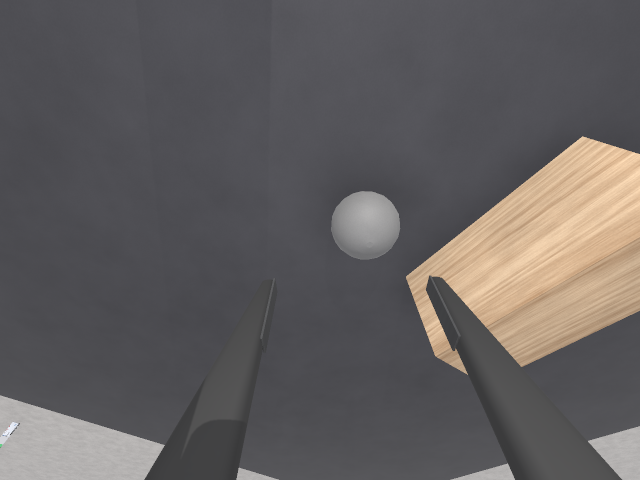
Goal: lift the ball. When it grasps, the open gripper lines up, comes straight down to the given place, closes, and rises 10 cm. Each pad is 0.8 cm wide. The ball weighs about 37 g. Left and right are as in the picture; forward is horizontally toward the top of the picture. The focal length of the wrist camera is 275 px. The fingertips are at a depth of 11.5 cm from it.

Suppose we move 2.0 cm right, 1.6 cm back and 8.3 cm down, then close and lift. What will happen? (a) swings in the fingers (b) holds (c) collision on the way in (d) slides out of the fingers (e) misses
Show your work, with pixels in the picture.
Open fingertips: (322, 220) and (412, 218)
Their height above the table: 2.9 cm
Way in: clear.
The fingers overlap it by 2.0 cm from their tips.
Width at the pads: 4.7 cm
Once gripped, the pads press on it about 15° from head-on.
Weight: about 37 g
Center of mass: (364, 225), 0.7 cm horizontally from the middle of where it's gripped
The pads can hold that.
Answer: b
